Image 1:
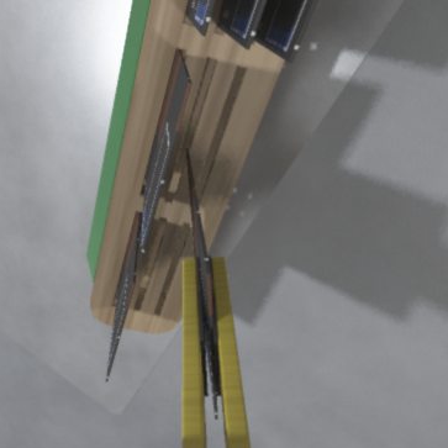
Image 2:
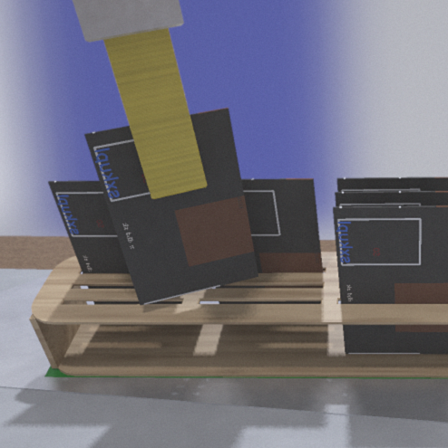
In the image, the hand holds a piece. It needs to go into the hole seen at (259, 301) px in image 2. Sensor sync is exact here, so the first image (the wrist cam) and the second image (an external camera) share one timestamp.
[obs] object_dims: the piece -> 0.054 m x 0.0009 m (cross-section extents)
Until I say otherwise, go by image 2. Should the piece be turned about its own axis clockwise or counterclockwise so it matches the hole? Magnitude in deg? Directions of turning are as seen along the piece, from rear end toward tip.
Clockwise, 22 degrees
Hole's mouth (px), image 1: (214, 145)
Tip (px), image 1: (191, 210)
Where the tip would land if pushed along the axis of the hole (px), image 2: (202, 298)
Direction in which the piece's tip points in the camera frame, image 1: [0.01, -0.62, 0.79]
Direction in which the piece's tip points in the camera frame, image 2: [0.04, 0.78, 0.62]
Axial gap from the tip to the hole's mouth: 5 mm
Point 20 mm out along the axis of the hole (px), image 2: (253, 267)
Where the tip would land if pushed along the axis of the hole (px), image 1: (190, 204)
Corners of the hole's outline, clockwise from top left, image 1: (237, 66), (245, 69), (196, 209), (189, 207)

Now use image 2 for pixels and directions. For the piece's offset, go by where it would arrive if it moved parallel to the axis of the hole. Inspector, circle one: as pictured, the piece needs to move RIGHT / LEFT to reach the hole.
Right

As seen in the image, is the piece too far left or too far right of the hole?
Too far left
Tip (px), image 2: (200, 290)
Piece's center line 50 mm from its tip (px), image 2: (177, 199)

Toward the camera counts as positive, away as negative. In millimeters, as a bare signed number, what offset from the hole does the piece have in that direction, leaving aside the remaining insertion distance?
-10
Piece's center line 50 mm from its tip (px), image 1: (201, 278)

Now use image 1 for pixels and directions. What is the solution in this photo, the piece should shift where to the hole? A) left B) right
B

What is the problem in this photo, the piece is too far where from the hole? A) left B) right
A
